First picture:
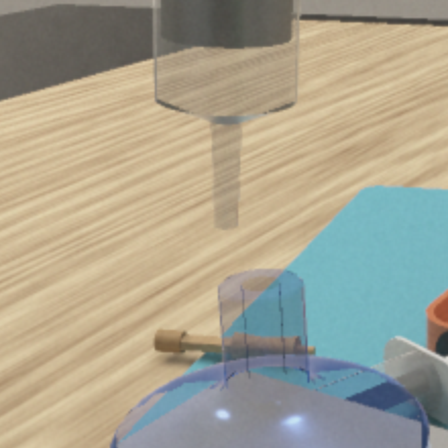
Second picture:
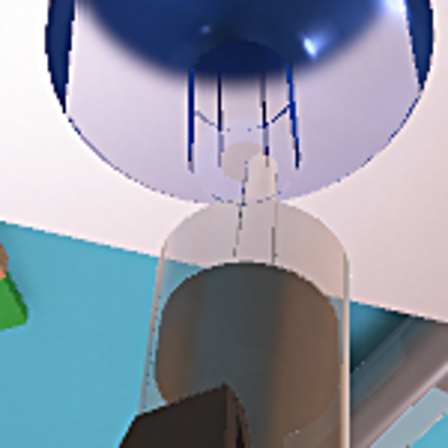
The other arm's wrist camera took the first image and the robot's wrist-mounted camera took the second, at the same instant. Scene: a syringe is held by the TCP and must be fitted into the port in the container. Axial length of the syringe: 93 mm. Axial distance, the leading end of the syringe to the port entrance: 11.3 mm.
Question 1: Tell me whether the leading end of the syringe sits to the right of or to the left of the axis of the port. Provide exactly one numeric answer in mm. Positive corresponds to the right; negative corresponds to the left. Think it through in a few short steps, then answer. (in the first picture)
Tip at (225, 225), port at (260, 283)
Gap along the axis ≈ 11.3 mm
Pushed straight in, it lands at (231, 302)
Its miss has a component of 30.2 px to the left
Scale that way ≈ 7.13 px/mm
Offset = 30.2 / 7.13 = 4.2 mm
So: -4.2
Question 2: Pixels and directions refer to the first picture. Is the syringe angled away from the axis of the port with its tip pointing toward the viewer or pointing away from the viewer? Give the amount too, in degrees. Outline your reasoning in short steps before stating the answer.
If it were straight, the syringe would be seen about 71° from end-on
It's seen about 70° from end-on
Its rear end leans 71 - 70 = 1° toward the viewer, so its tip points away from the viewer
So: Away, 1°
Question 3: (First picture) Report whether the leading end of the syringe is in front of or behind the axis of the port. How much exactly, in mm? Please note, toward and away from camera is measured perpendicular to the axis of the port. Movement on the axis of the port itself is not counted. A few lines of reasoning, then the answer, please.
The first picture: tip at (225, 225), port at (260, 283)
The second picture: tip at (261, 167), port at (244, 161)
Let g be the gap along the axis, d the offset away from the first picture's camera, and s the offset to the right in the first picture
s ≈ -4.2 mm
In the first picture it looks 8.2 mm out along the axis: 0.93 g + 0.38 d + 0.01 s = 8.2
In the second picture it looks 0.7 mm out along the axis: 0.57 g + 0.76 d + 0.3 s = 0.7
Solving: g = 11.3 mm, d = -5.9 mm
So: In front, 5.9 mm
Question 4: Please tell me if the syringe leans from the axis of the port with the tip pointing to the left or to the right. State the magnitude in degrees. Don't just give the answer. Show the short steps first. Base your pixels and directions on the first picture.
Tip at (225, 225)
20 mm back along its center line: (226, 80)
If it were straight, that would be at (214, 80)
The difference has a component of 12.2 px to the right
At about 7.74 px/mm, that's 12.2 / 7.74 = 1.6 mm
Its rear end leans asin(1.6 / 20) = 5° that way, so its tip points to the left
So: Left, 5°
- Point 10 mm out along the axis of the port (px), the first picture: (256, 217)
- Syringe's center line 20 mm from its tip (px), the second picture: (252, 291)
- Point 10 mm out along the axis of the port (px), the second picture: (246, 215)
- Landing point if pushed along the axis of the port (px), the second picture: (257, 107)
